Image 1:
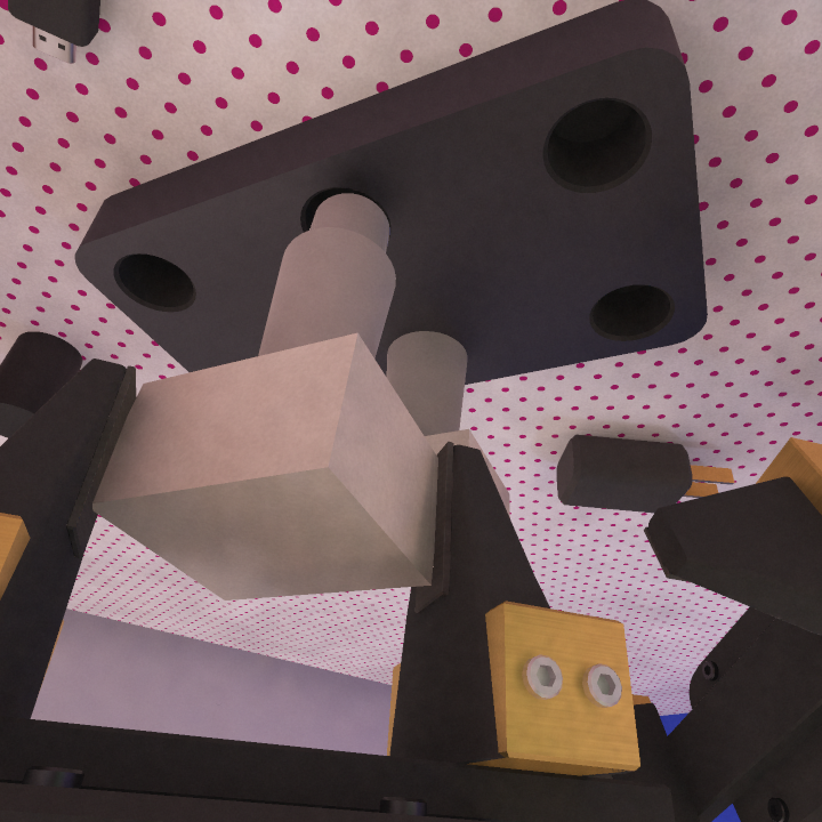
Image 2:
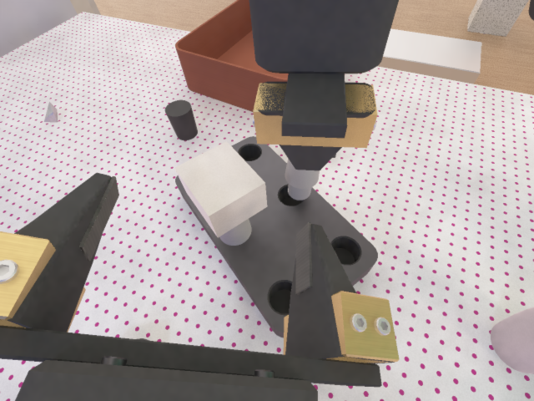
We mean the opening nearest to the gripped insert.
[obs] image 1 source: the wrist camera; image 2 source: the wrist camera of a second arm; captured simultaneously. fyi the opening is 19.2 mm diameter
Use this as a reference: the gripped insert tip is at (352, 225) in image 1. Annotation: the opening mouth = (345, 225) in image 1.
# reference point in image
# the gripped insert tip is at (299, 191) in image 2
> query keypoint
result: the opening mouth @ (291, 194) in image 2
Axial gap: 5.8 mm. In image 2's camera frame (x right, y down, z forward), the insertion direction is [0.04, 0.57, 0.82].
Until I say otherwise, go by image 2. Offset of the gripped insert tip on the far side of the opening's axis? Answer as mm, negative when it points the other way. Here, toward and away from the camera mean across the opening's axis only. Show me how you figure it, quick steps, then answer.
Image 2: leading end at (299, 191), opening at (291, 194)
Image 1: leading end at (352, 225), opening at (345, 225)
Let g be the gap along the axis, d the offset away from image 2's camera, and s the offset to the right in image 2
s ≈ 5.6 mm
In image 2 it looks 2.5 mm out along the axis: 0.59 g + 0.81 d - 0.02 s = 2.5
In image 1 it looks 1.4 mm across the axis (right is positive): -1.0 d + 0.09 s = 1.4
Solving: g = 5.7 mm, d = -0.9 mm
So: -0.9

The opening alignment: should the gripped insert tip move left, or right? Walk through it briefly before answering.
Leading end at (299, 191), opening at (291, 194)
Gap along the axis ≈ 5.8 mm
Pushed straight in, it lands at (298, 196)
Its miss has a component of 7.4 px right
Scale that way ≈ 1.32 px/mm
Offset = 7.4 / 1.32 = 5.6 mm
So: left

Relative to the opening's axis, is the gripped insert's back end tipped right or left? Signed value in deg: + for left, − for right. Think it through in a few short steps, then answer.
Leading end at (299, 191)
20 mm back along its center line: (302, 173)
If it were straight, that would be at (300, 174)
The difference has a component of 1.6 px right
At about 1.47 px/mm, that's 1.6 / 1.47 = 1.1 mm
Its back end leans asin(1.1 / 20) = 3° that way, so its leading end points left
So: -3
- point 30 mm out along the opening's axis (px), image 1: (326, 321)
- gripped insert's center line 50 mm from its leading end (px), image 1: (305, 399)
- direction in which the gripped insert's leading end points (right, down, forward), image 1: [0.10, -0.77, 0.63]
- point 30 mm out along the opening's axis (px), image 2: (292, 168)
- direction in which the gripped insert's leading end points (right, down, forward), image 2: [-0.02, 0.61, 0.80]
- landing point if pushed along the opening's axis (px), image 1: (355, 208)

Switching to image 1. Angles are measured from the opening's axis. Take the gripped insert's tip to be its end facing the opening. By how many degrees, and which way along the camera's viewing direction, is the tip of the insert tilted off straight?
3° away from the camera

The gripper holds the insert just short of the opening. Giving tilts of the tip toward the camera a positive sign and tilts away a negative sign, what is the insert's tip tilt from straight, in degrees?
-3°
